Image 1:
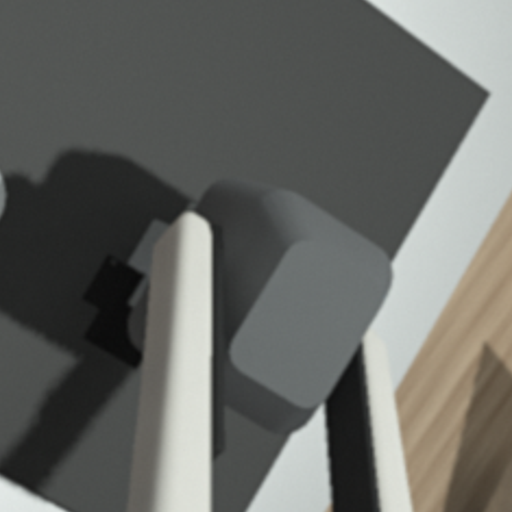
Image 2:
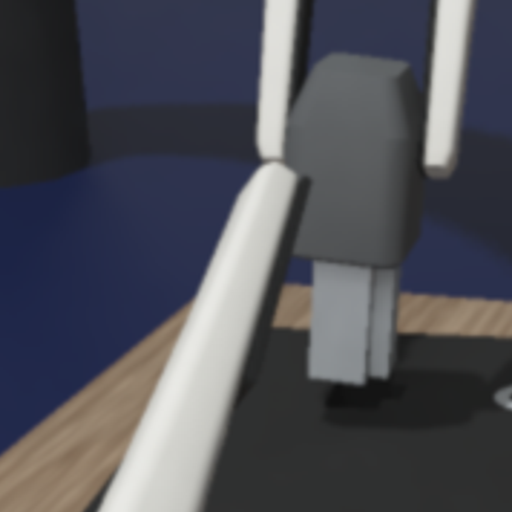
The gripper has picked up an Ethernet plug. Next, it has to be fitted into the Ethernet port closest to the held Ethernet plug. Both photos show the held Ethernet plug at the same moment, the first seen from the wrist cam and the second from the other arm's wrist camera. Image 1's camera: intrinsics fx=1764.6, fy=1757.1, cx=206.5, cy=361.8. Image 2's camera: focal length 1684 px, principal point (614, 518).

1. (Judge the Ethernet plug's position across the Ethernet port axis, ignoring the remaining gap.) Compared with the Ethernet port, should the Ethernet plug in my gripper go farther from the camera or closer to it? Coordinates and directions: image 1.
It should go closer to the camera.

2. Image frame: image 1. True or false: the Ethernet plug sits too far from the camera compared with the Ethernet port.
True

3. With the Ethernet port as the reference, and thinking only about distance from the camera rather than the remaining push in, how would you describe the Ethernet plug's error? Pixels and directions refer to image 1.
Further from the camera than the target

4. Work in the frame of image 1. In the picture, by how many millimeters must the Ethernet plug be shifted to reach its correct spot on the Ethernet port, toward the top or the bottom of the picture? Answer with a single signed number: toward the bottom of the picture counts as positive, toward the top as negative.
+4.8 mm

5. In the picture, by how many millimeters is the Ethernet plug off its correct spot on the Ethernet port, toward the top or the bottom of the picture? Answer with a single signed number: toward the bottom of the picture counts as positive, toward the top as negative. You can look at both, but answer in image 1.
-4.8 mm

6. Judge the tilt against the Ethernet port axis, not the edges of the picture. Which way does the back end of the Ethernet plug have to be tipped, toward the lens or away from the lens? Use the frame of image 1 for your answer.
Away from the lens

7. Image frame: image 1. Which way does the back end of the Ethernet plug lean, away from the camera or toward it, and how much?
Toward the camera, 6 degrees.

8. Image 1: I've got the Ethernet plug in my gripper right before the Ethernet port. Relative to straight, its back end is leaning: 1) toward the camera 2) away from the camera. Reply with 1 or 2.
1
